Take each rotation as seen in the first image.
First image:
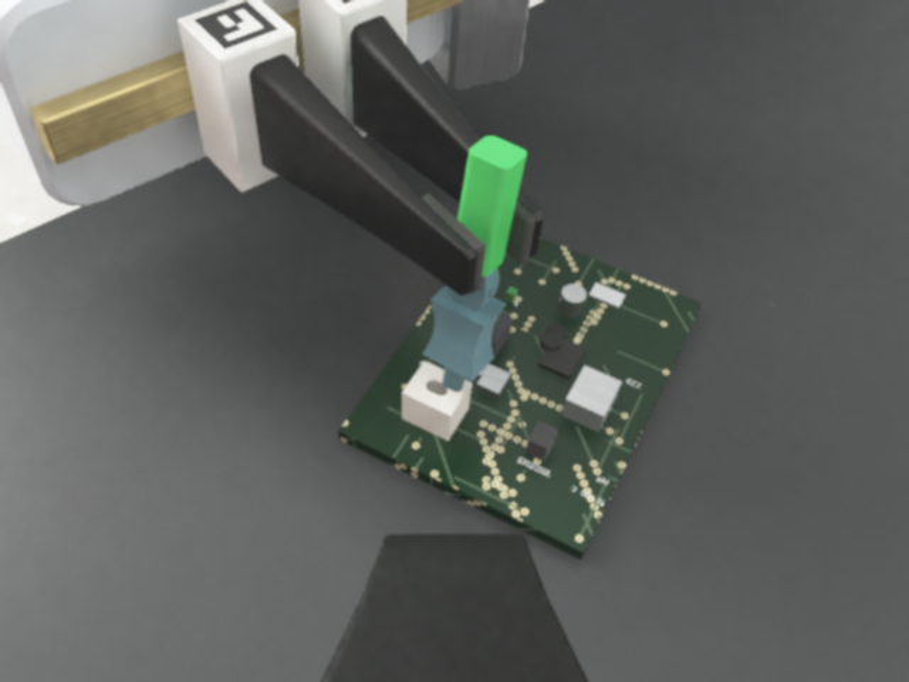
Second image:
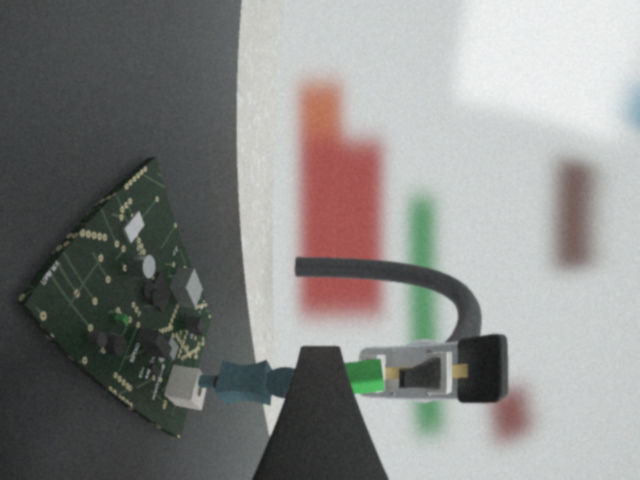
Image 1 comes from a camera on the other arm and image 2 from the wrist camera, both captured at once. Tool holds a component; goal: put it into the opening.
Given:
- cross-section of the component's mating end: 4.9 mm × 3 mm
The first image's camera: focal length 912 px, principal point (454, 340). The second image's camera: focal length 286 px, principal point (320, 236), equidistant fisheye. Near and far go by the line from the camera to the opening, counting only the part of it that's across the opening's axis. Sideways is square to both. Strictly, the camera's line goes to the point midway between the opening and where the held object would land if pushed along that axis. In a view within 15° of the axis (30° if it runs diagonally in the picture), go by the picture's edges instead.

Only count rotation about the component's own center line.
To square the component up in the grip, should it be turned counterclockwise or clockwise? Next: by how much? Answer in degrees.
clockwise, 19°
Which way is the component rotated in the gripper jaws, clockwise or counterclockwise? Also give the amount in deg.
counterclockwise, 19°
